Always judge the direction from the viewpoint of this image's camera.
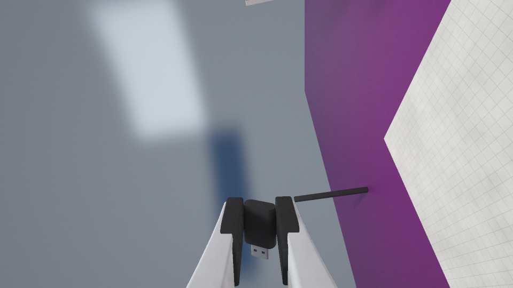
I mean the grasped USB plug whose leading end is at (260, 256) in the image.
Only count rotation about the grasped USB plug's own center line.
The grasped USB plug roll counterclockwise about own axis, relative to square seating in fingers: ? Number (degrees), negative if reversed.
-23
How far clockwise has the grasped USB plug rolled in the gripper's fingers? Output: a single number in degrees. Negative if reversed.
23
